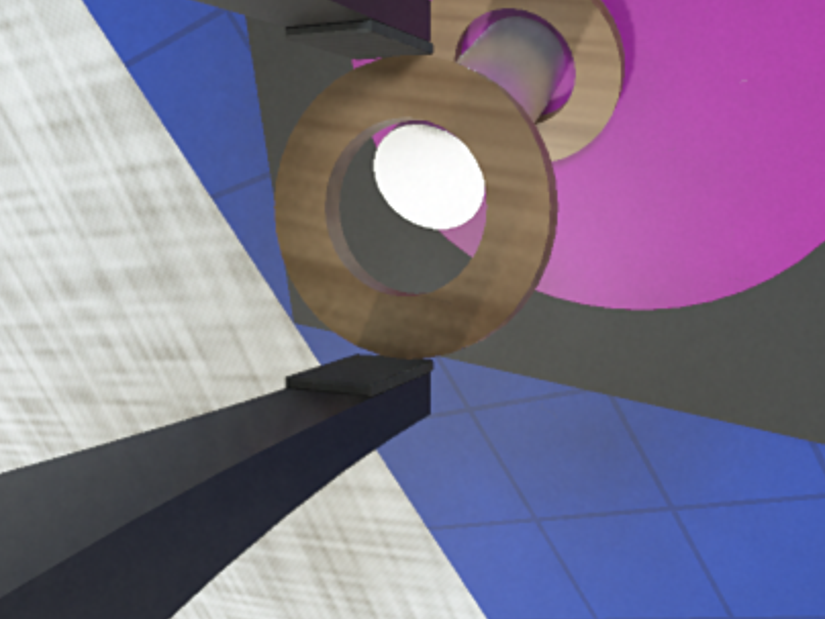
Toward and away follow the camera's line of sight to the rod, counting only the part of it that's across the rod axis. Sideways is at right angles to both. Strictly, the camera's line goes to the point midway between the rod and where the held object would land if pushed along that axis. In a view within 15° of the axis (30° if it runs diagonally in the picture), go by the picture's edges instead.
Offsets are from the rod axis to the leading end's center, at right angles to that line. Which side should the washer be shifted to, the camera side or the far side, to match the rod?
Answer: The far side, 5 mm.
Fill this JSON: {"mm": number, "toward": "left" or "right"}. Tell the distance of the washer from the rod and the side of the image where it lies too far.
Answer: {"mm": 1, "toward": "right"}
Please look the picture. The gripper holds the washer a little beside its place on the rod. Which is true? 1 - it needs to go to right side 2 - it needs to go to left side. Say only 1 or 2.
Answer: 2
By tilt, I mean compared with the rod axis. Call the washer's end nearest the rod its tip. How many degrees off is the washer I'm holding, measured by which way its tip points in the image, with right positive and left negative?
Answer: 19°
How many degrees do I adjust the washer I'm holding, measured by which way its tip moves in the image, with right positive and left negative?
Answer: -19°
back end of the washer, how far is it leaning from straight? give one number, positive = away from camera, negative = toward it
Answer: -23°
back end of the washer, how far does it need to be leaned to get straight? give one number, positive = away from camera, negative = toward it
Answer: +23°
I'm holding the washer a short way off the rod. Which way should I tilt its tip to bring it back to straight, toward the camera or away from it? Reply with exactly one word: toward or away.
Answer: toward
